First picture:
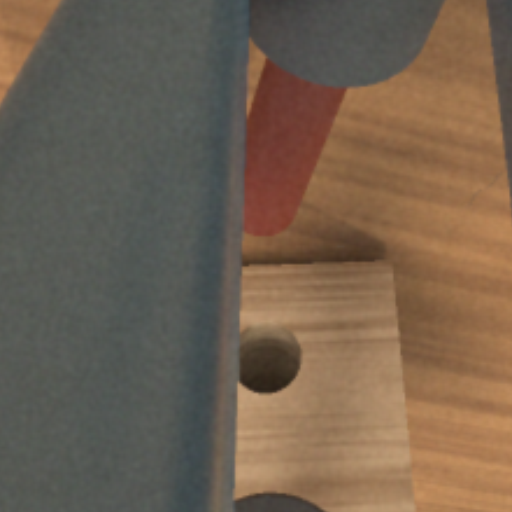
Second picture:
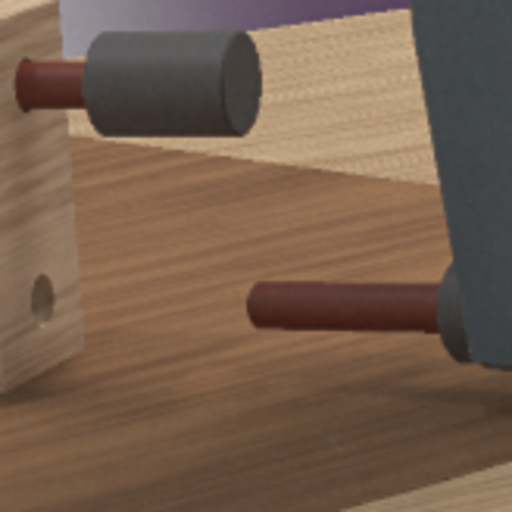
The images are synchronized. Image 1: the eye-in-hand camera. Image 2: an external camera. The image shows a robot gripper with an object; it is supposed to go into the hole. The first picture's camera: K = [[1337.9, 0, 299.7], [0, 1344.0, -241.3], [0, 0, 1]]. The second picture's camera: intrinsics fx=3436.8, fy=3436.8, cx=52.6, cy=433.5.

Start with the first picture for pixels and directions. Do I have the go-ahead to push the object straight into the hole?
No. Swing the object's rear end 10° left and 3° away from the camera, pivoting on its tip. Then slide it straight in.
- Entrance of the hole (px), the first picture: [266, 357]
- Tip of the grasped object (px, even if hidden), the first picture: [260, 202]
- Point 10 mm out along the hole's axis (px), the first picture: [264, 324]
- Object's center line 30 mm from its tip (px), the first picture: [311, 59]
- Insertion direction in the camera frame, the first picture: [0.00, 0.72, 0.69]
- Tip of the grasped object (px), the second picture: [258, 305]
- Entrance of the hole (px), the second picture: [42, 300]
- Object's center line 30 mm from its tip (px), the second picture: [409, 307]
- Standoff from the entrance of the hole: 0.041 m
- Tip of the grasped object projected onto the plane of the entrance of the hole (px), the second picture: [42, 300]
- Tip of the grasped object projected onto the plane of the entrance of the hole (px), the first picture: [265, 357]
